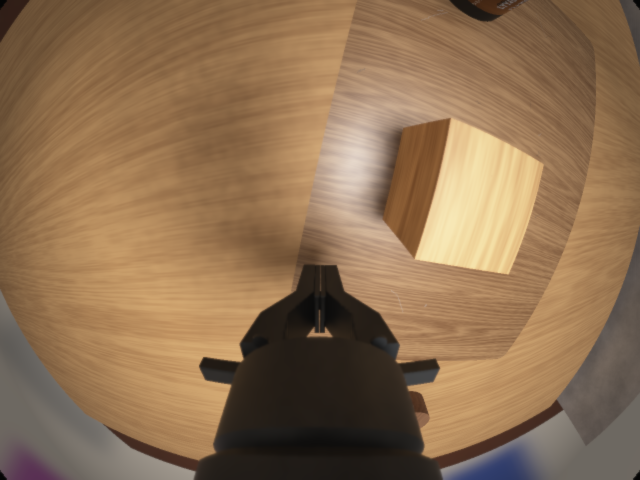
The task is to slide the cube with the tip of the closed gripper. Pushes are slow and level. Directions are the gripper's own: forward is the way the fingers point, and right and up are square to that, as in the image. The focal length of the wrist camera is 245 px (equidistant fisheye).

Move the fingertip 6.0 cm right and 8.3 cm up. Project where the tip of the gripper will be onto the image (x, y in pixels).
[438, 135]

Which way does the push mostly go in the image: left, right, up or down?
up

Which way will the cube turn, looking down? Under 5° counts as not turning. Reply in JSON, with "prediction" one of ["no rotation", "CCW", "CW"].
{"prediction": "CW"}
